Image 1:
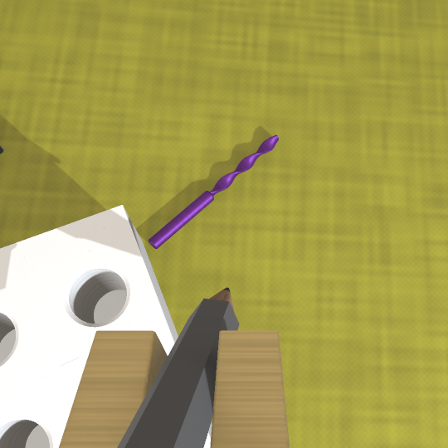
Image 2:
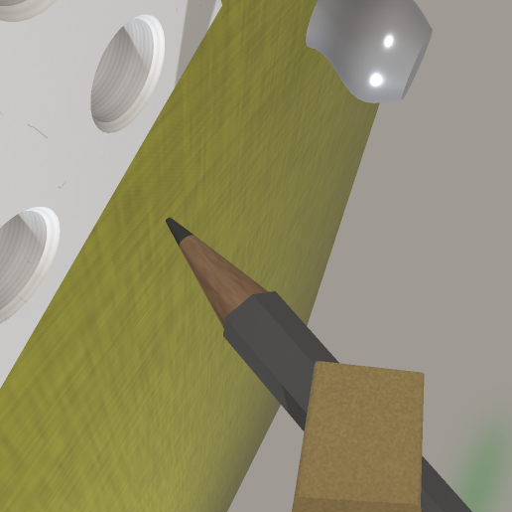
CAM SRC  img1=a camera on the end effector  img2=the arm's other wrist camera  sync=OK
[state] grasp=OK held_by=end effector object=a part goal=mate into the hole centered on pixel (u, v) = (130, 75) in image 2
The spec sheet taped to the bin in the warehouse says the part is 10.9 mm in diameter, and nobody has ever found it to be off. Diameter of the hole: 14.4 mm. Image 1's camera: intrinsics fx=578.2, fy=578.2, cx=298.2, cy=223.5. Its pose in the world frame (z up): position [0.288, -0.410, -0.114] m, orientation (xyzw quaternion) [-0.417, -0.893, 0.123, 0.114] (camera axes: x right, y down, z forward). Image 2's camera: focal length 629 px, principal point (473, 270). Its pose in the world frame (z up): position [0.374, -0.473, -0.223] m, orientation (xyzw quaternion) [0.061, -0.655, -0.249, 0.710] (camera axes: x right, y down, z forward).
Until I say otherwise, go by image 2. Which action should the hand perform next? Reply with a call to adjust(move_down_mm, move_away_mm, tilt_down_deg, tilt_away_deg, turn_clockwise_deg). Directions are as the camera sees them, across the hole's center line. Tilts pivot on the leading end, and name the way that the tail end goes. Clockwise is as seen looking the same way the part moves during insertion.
adjust(-17.3, -27.9, -20, 22, 0)
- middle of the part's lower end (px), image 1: (227, 289)
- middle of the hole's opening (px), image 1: (97, 294)
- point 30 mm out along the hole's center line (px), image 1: (63, 265)
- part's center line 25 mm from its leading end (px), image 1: (213, 323)
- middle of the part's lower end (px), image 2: (168, 219)
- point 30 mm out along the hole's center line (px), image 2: (342, 174)
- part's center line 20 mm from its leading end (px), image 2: (237, 299)
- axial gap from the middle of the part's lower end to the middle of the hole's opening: 3 mm
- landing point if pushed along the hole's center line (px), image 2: (150, 212)
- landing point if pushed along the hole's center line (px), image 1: (227, 291)
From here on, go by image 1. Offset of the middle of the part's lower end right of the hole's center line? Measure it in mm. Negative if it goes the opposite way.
33
